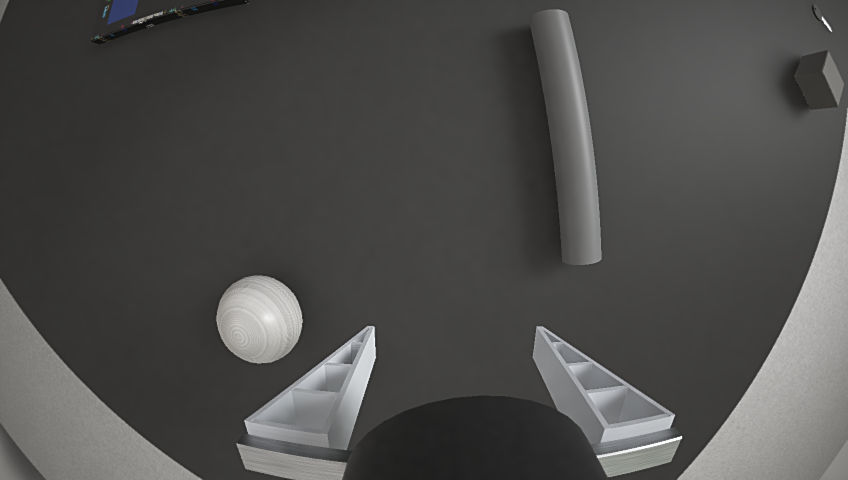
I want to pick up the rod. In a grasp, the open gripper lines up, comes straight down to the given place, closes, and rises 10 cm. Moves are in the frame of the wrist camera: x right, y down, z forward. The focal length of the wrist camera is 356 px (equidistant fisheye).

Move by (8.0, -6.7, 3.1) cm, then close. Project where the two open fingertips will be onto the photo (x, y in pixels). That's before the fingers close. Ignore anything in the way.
(526, 206) and (640, 210)

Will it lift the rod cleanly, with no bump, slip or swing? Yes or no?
No

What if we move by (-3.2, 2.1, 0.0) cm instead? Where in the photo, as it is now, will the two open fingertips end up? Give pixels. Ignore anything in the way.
(313, 378) and (468, 385)

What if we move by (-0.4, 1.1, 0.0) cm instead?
(367, 362) and (525, 363)
